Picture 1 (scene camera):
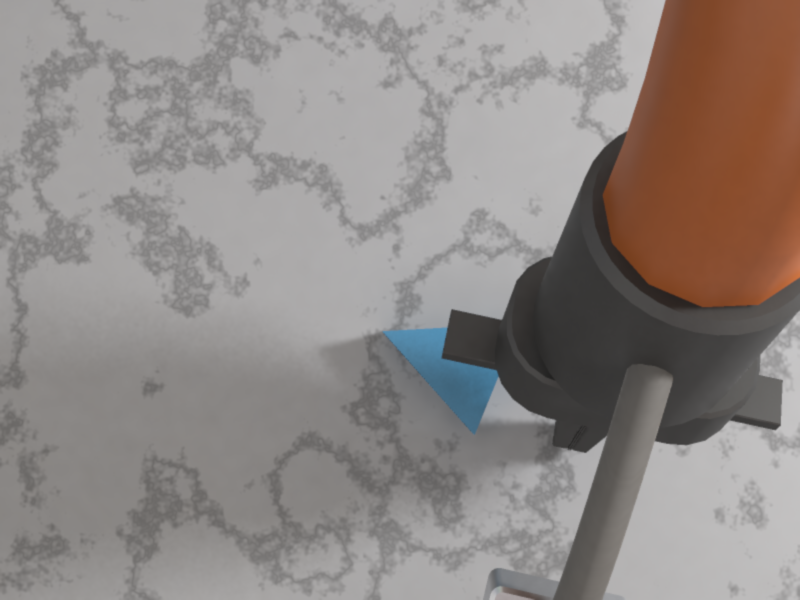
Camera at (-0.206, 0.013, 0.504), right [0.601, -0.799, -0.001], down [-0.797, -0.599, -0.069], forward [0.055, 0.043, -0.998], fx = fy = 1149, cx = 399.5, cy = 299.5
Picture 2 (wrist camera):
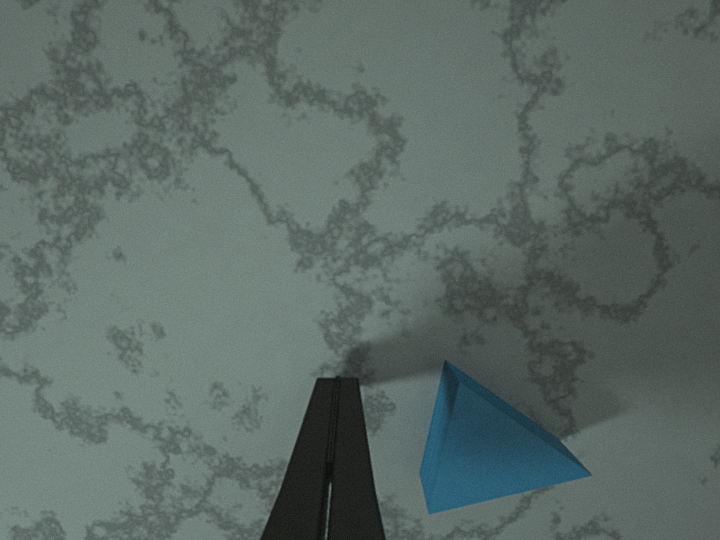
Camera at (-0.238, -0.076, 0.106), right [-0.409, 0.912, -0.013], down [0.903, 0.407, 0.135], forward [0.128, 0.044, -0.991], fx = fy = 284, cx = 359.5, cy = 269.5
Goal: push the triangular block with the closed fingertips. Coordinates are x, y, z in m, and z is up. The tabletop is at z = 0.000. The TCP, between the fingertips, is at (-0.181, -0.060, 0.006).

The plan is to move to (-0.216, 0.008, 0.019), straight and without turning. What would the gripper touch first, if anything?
The triangular block

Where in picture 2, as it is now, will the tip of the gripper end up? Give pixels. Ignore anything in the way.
(568, 399)

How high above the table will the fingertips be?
0.019 m

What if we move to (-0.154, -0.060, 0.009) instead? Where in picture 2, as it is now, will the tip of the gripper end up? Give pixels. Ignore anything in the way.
(309, 452)

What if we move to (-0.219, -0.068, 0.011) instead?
(361, 292)
